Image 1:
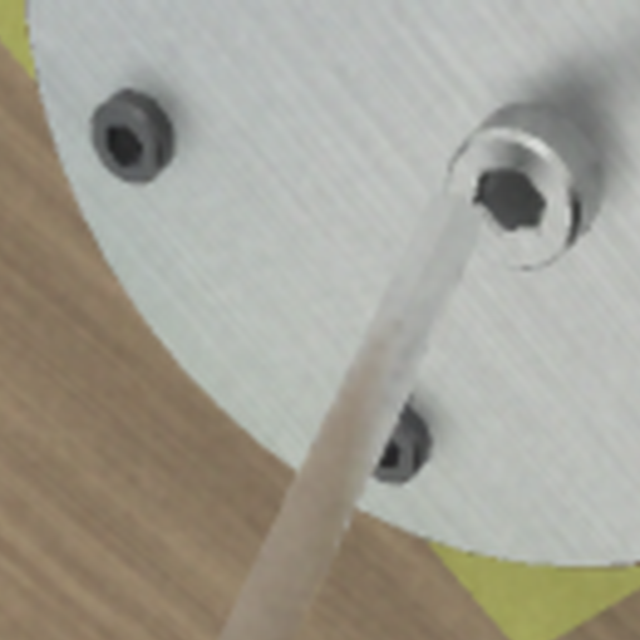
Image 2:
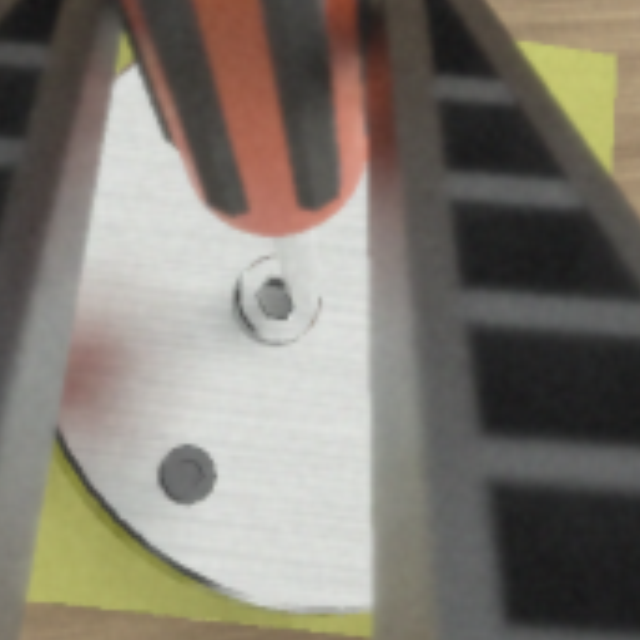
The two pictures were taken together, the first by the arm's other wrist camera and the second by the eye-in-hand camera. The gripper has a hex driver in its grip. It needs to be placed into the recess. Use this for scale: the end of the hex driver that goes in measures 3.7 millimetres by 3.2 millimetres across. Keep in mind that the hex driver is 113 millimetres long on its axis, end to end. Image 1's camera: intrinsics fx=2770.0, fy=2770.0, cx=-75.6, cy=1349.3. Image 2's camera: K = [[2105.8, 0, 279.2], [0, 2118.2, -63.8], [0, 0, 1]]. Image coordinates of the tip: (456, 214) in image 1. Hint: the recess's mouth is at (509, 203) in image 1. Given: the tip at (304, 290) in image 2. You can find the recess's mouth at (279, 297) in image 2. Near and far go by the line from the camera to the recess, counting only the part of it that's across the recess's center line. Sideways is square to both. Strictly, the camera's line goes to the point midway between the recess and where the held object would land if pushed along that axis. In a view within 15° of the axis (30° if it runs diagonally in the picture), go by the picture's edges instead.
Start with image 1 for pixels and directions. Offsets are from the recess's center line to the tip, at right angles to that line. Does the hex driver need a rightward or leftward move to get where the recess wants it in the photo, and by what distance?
Rightward, 1.8 mm
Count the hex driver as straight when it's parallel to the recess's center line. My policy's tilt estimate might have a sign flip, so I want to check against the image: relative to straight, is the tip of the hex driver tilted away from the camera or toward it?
The tip is tilted toward the camera.
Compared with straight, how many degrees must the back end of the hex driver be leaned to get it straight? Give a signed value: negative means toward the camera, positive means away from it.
-3°
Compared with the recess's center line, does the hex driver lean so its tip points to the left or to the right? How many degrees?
Left, 14°
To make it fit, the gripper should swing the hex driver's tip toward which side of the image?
Right
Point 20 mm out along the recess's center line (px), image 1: (327, 399)
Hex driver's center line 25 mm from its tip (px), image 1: (299, 549)
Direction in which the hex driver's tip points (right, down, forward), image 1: [0.40, -0.85, 0.34]
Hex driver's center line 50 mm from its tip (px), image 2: (274, 145)
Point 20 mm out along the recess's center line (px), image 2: (322, 259)
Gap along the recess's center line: 3.5 mm
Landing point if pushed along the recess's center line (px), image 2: (297, 296)
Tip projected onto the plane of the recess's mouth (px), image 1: (486, 182)
